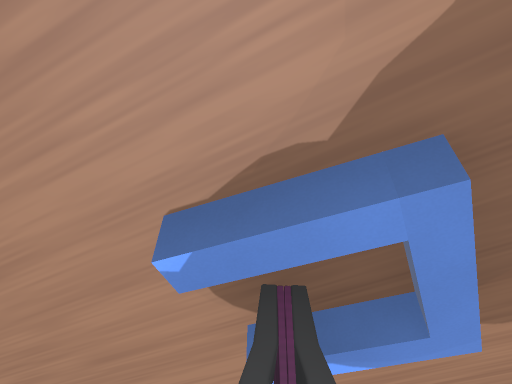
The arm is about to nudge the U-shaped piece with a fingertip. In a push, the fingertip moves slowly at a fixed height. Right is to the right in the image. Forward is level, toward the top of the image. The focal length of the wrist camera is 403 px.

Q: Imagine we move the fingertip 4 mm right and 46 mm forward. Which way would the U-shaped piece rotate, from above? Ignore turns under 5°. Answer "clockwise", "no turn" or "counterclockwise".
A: clockwise
